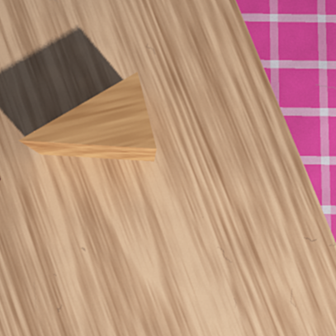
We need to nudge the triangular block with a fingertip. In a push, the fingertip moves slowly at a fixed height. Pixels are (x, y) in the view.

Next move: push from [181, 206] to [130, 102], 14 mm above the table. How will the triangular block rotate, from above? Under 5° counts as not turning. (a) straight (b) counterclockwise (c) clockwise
b
